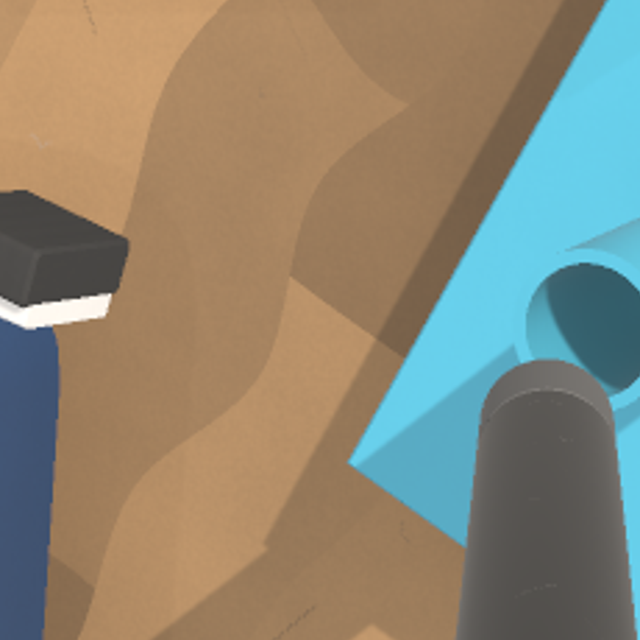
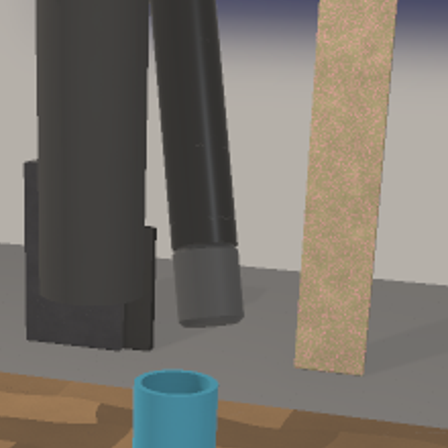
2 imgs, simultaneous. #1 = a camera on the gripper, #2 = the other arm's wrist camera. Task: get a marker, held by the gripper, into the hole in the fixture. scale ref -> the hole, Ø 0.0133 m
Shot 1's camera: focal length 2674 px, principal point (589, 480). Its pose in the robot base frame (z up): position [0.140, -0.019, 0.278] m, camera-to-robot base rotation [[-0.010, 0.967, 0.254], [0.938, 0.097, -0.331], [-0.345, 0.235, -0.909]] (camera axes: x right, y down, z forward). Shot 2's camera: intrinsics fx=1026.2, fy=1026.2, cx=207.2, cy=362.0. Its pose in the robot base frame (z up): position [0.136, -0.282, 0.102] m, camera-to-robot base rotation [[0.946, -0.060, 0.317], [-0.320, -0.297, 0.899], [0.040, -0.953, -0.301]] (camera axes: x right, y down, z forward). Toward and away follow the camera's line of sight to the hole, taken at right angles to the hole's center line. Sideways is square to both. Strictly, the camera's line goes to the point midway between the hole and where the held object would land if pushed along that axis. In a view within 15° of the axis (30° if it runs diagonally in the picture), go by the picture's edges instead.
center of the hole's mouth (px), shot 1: (589, 331)
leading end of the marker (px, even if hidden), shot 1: (547, 422)
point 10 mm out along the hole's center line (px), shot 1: (552, 351)
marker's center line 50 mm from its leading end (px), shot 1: (546, 571)
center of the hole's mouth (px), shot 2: (176, 382)
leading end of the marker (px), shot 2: (211, 324)
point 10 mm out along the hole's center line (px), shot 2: (177, 331)
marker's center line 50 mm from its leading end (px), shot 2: (188, 63)
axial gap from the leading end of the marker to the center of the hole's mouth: 11.1 mm
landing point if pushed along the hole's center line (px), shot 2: (209, 380)
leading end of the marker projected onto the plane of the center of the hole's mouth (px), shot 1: (587, 398)

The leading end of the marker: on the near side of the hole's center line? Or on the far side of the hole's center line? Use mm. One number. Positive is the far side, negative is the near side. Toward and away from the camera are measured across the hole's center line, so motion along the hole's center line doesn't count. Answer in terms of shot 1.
3.6

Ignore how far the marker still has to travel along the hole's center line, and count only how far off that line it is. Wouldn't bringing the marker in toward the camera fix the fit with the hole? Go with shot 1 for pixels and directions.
Yes

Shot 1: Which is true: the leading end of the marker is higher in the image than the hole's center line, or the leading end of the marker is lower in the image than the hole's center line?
lower

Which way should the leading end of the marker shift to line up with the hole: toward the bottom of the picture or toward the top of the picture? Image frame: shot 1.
up

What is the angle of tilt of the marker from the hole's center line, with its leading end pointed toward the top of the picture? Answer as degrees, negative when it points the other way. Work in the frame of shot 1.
11

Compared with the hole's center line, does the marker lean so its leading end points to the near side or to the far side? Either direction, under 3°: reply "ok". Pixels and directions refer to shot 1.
far side

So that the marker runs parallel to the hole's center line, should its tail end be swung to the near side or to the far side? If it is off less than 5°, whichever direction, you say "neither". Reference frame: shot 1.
far side

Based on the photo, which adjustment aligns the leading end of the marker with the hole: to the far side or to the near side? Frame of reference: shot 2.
near side

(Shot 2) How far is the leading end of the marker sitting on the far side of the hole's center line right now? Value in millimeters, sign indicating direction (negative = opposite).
2.0
